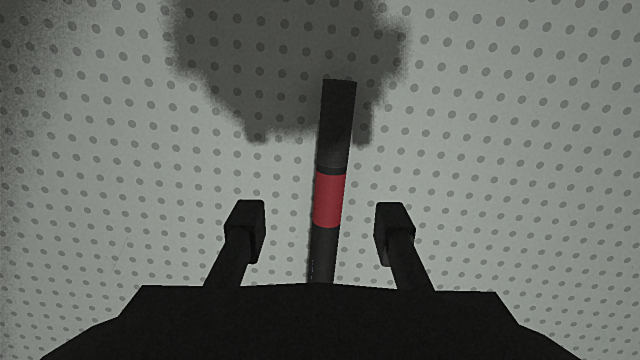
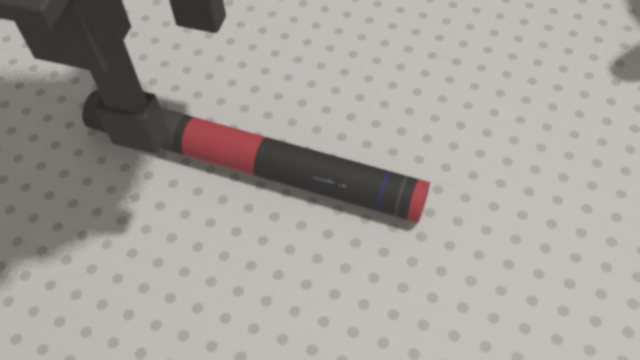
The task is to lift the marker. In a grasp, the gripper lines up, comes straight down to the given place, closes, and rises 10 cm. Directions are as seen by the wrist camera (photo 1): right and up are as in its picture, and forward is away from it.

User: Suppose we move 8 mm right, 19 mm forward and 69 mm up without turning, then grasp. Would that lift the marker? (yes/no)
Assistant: no

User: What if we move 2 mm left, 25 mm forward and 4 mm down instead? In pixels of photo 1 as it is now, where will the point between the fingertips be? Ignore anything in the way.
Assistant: (316, 221)

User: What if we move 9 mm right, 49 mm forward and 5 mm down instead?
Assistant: (336, 217)
